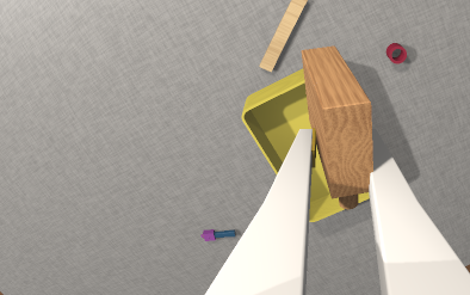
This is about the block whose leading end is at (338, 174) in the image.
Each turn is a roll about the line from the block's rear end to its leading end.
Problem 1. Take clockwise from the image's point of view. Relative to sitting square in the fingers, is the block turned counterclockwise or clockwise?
Counterclockwise

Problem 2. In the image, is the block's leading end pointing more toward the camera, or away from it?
Away
